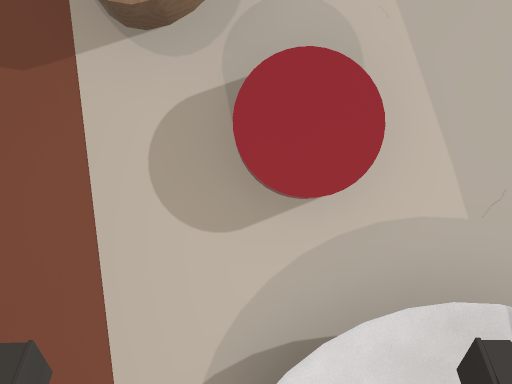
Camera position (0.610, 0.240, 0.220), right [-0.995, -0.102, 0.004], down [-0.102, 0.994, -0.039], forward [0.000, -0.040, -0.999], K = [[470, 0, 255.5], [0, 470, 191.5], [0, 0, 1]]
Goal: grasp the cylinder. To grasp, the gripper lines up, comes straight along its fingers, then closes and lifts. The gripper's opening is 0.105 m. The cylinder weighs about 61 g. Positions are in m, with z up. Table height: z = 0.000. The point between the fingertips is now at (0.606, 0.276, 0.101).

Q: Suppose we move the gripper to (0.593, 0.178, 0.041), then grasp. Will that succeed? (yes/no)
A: no

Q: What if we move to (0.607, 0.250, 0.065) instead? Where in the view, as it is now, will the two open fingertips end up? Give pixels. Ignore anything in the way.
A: (98, 243) and (418, 242)

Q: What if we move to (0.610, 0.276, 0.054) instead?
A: (94, 315) and (395, 313)

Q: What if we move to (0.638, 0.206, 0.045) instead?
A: (48, 114) and (329, 113)
